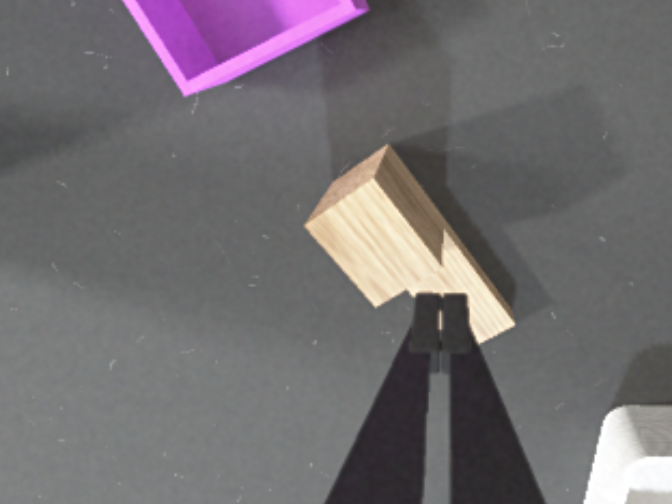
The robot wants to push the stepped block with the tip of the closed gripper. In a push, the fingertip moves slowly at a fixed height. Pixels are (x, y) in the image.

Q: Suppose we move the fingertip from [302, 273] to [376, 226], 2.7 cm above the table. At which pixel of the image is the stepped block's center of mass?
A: [404, 241]

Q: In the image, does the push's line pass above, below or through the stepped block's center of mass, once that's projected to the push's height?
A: Above it

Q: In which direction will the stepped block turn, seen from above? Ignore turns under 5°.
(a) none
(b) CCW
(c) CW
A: c
